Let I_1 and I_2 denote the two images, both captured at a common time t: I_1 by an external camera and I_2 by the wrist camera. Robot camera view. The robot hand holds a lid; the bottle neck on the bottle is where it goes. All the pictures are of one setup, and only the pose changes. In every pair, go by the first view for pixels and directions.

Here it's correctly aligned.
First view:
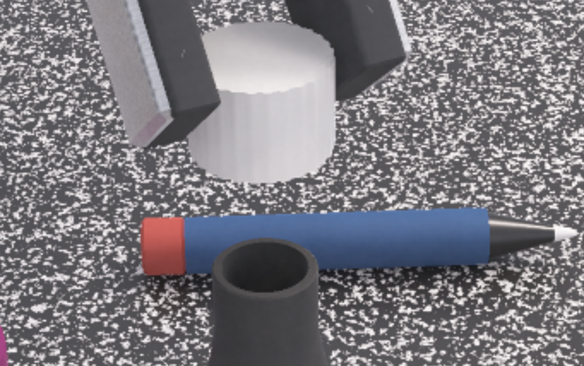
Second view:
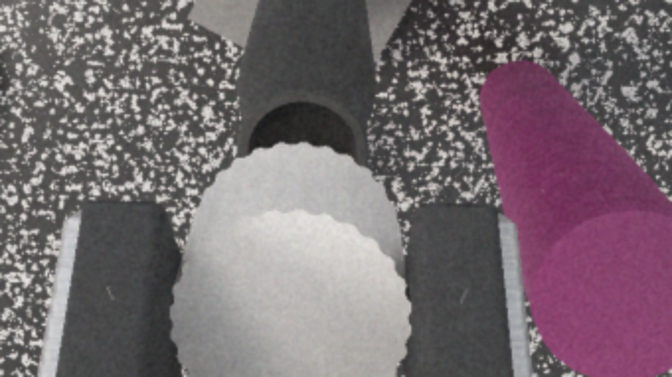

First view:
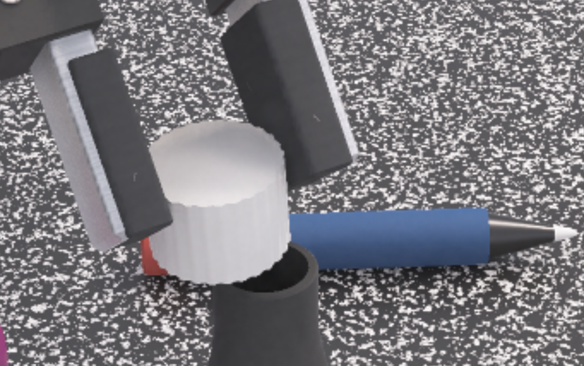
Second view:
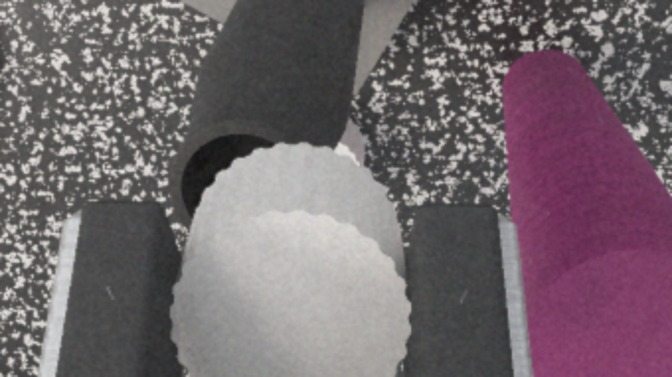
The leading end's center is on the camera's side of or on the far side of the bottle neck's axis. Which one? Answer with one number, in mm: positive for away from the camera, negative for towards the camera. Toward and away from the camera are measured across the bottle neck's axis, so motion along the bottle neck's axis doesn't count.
-0.6
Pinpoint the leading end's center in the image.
[220, 239]
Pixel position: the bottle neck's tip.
[264, 266]

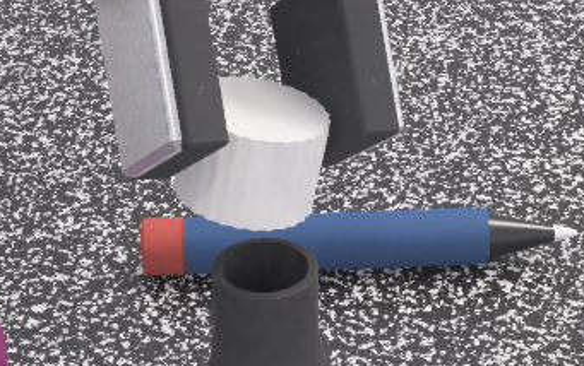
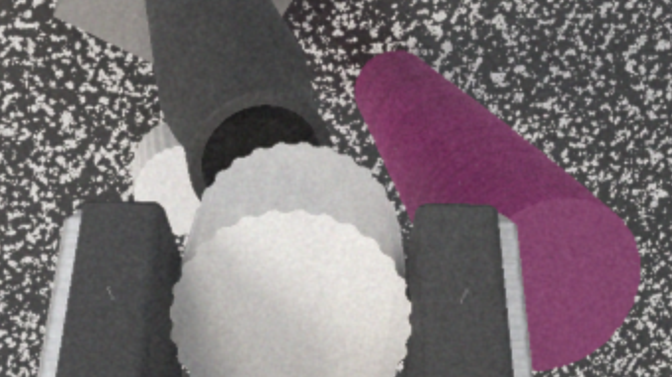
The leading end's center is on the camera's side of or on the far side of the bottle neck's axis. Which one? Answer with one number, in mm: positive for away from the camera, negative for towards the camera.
2.8
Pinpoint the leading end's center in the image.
[242, 194]
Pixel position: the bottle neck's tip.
[264, 266]

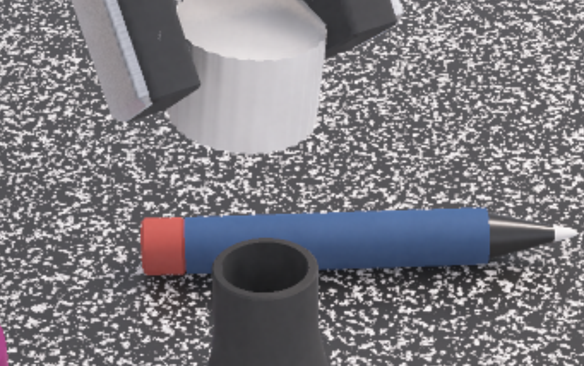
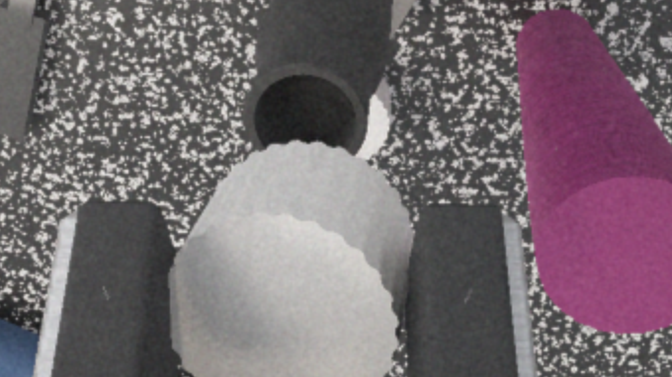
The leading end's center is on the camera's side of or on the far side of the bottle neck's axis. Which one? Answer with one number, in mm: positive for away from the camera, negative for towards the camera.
-3.7
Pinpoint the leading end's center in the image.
[241, 113]
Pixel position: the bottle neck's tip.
[264, 266]

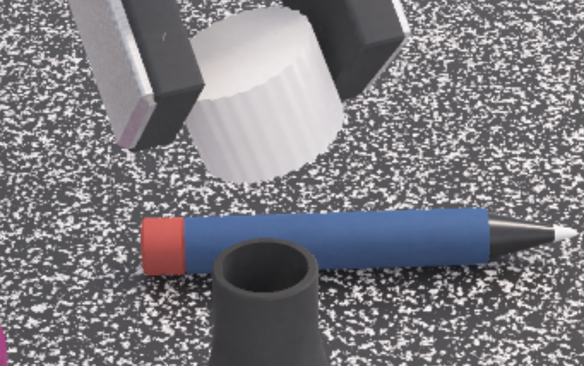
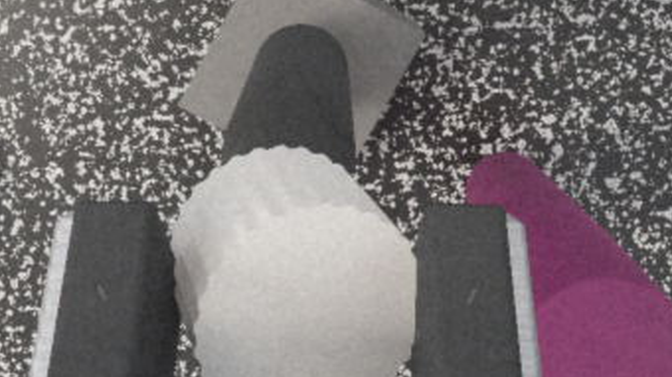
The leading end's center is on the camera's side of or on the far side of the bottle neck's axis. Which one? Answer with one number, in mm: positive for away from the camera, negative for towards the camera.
-5.4
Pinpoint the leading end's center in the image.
[273, 135]
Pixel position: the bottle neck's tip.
[264, 266]
